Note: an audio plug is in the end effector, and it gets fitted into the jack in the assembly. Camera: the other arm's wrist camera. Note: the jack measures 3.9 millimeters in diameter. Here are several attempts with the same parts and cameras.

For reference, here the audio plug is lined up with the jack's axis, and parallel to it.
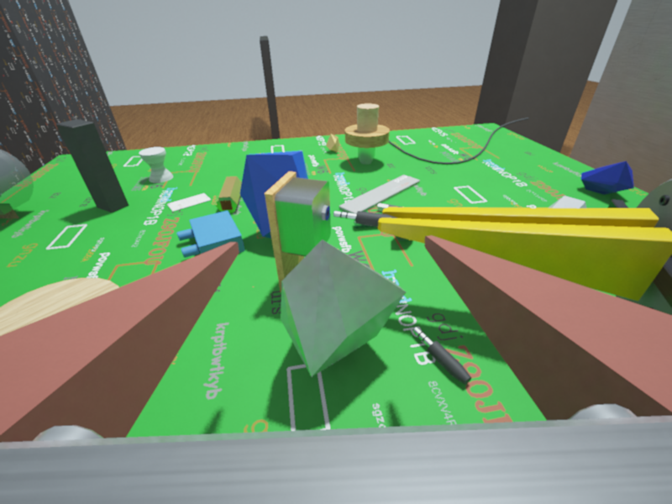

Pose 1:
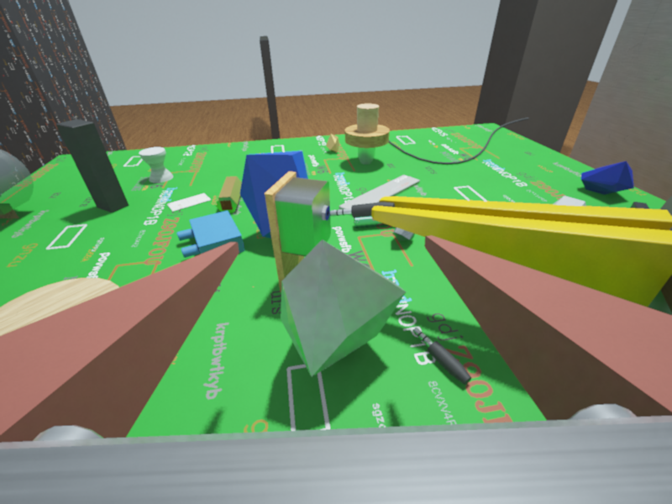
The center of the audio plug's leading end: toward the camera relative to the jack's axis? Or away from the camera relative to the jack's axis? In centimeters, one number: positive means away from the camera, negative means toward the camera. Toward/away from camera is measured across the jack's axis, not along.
0.0
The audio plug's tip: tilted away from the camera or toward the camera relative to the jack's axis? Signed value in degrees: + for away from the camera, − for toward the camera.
5.8
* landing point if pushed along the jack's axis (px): [327, 213]
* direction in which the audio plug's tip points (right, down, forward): [-0.93, 0.05, 0.37]

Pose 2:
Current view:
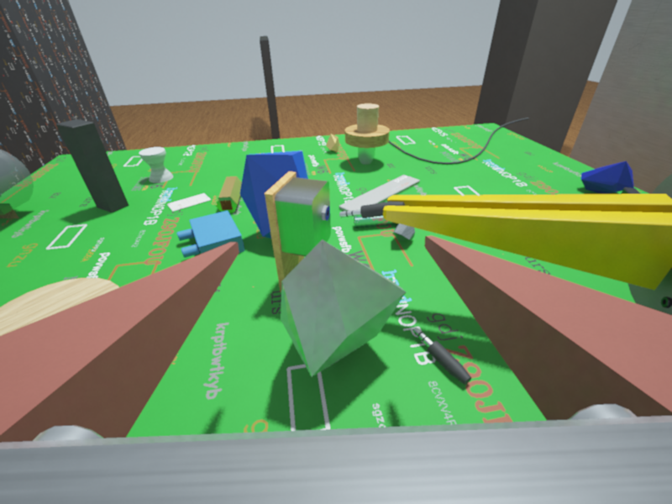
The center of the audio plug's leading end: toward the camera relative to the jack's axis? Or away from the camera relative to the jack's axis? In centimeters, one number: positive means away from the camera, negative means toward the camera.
0.0
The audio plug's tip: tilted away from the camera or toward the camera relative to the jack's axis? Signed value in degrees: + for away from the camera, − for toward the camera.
10.3
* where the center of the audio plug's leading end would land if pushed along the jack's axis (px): [327, 213]
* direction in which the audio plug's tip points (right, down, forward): [-0.90, 0.07, 0.44]

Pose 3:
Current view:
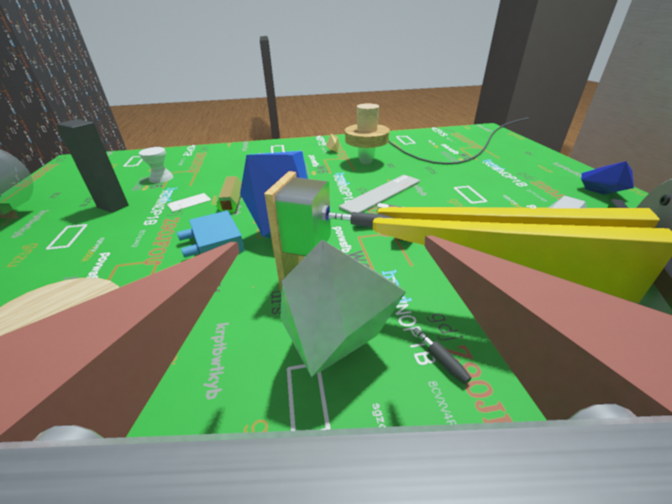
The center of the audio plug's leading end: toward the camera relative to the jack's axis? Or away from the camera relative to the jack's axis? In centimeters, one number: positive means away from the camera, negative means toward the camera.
-0.3
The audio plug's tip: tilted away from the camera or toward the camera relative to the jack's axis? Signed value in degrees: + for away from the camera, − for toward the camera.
3.2
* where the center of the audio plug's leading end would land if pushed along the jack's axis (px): [326, 215]
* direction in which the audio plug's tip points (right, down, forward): [-0.94, -0.13, 0.31]

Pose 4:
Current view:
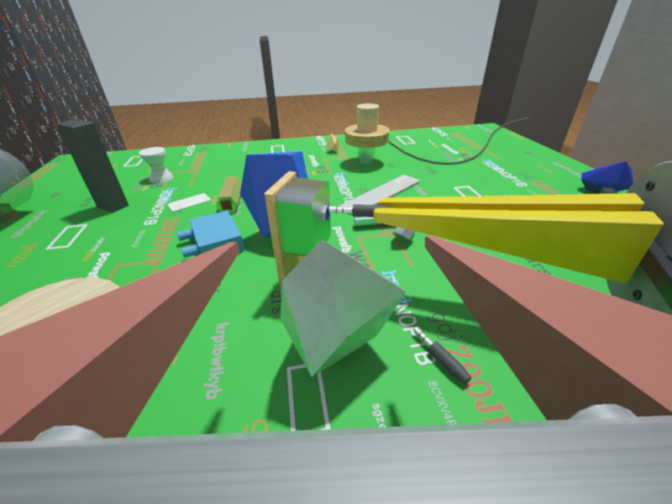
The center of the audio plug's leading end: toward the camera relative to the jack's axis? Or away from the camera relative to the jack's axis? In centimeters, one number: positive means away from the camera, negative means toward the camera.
0.0
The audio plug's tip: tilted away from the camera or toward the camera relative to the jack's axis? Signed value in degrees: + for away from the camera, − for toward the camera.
-11.4
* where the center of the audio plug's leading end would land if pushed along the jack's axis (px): [328, 209]
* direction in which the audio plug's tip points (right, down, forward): [-1.00, -0.05, 0.07]

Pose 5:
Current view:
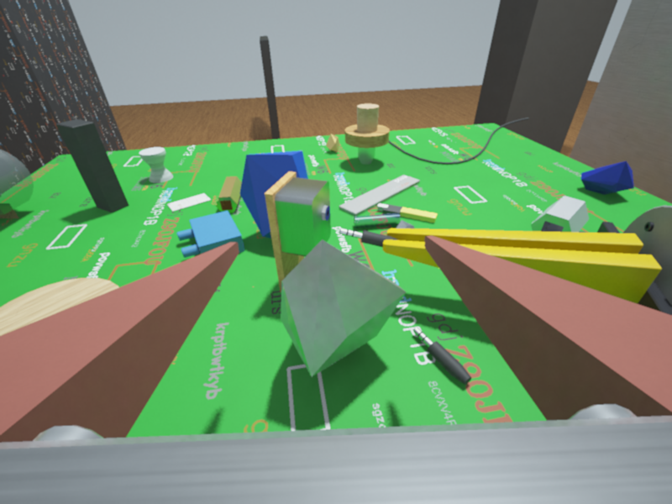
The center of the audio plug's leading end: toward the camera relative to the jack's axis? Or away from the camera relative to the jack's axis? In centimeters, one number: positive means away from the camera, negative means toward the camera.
0.3
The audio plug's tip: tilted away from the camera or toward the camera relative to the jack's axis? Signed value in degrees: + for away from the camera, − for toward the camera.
-17.7
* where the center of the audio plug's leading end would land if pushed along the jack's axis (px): [327, 229]
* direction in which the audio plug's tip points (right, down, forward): [-0.97, -0.23, -0.06]

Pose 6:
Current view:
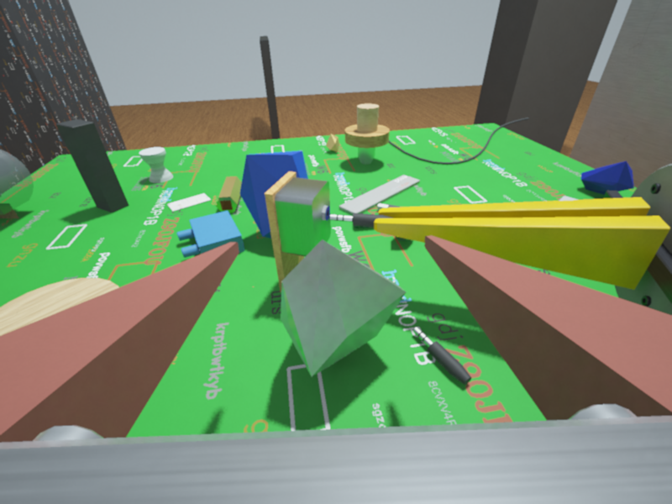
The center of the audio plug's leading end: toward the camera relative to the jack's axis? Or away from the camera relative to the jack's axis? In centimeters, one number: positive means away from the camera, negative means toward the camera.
0.1
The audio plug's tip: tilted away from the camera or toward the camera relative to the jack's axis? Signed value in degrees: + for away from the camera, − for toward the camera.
-5.4
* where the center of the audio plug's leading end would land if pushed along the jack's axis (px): [327, 217]
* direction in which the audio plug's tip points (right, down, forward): [-0.98, -0.10, 0.17]

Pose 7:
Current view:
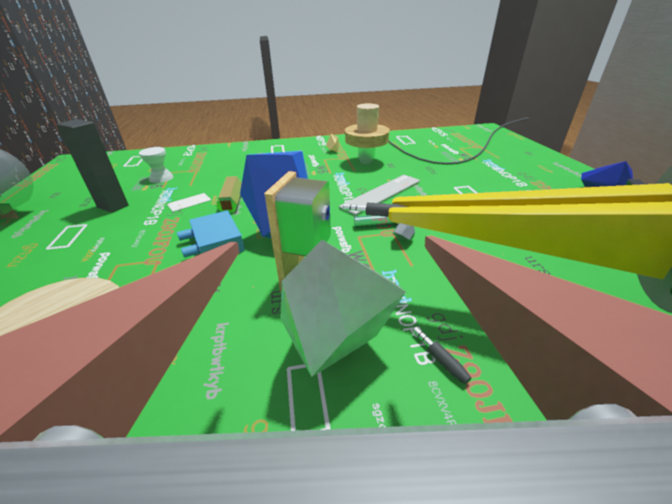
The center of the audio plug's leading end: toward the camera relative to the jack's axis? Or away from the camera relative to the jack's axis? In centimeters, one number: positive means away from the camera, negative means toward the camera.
0.1
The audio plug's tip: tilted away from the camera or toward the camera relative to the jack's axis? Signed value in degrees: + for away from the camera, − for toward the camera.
1.3
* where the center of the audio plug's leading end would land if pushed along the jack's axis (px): [329, 204]
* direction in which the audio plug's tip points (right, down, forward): [-0.95, -0.12, 0.28]
